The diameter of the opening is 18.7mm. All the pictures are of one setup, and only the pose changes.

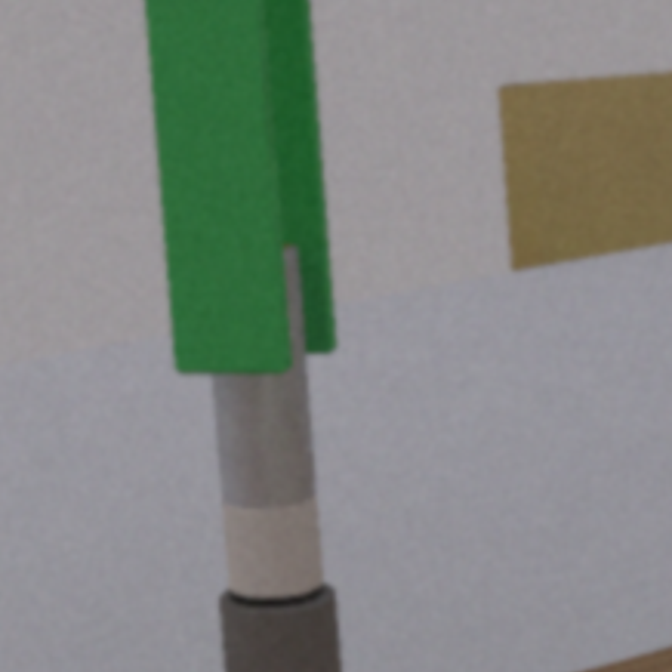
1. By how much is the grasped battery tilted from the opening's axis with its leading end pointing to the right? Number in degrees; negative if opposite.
0
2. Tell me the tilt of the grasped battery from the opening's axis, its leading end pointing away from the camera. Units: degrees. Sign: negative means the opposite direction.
0
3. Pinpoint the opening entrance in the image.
[277, 593]

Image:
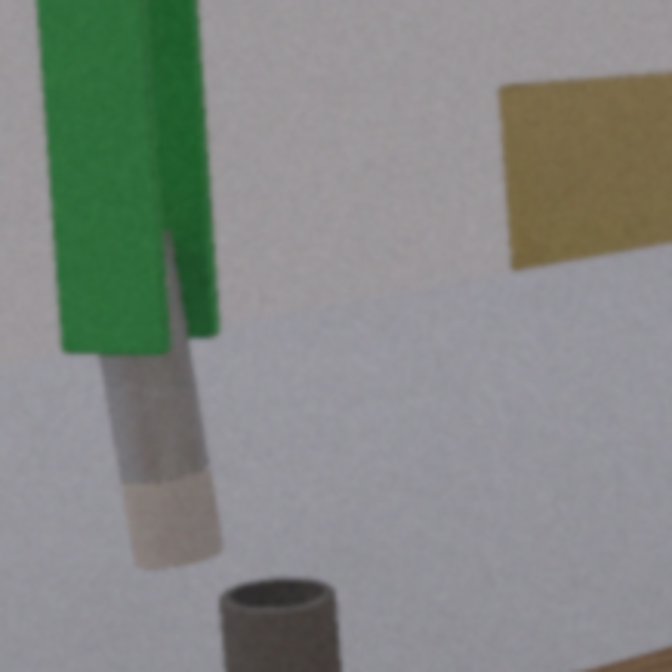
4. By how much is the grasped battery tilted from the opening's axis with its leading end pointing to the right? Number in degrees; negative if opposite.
+5
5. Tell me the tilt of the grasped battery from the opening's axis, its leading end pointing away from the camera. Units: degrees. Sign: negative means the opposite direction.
-2
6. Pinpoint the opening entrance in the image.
[277, 593]

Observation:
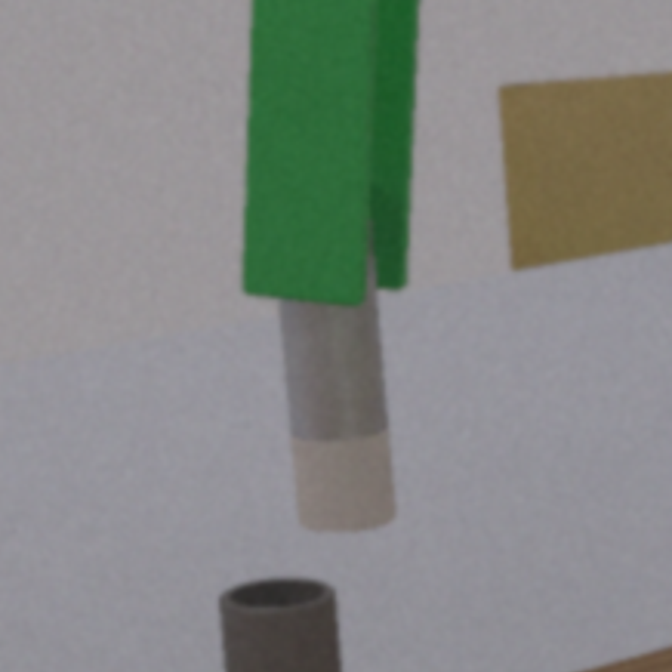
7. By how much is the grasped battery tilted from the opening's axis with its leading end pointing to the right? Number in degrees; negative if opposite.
+1
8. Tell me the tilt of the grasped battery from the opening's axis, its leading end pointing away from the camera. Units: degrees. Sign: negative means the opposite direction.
+2
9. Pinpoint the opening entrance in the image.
[277, 593]

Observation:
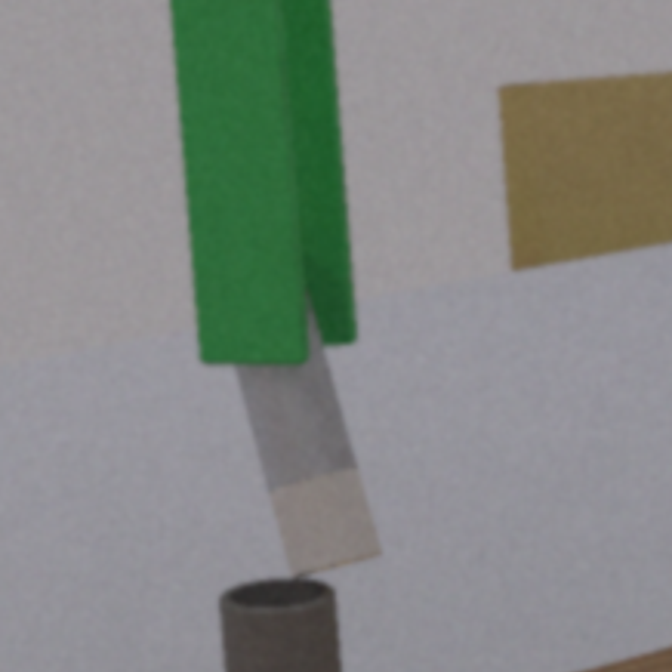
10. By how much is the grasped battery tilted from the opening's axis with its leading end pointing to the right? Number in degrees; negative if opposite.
+11
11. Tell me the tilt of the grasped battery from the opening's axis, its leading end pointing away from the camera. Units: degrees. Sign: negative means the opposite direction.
-17
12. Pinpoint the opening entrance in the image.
[277, 593]

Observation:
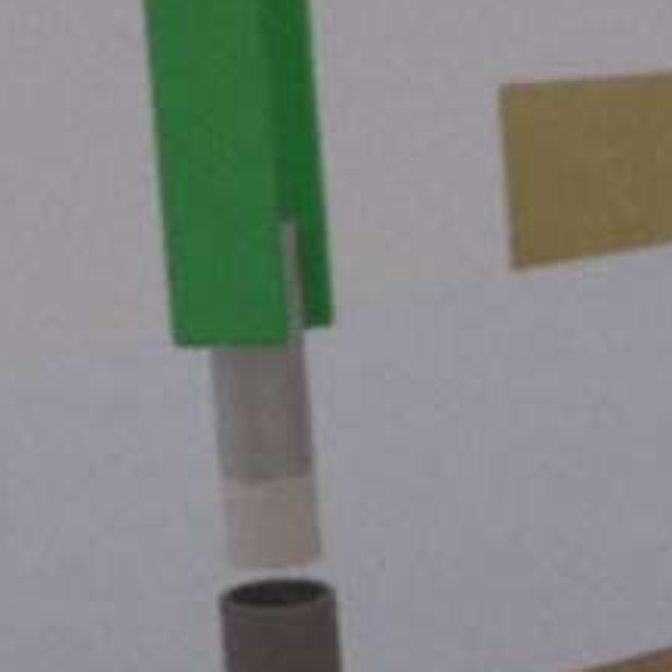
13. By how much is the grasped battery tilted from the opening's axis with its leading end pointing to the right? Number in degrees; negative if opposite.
0
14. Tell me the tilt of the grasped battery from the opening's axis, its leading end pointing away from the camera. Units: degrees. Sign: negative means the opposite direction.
0
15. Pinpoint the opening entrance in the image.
[277, 593]
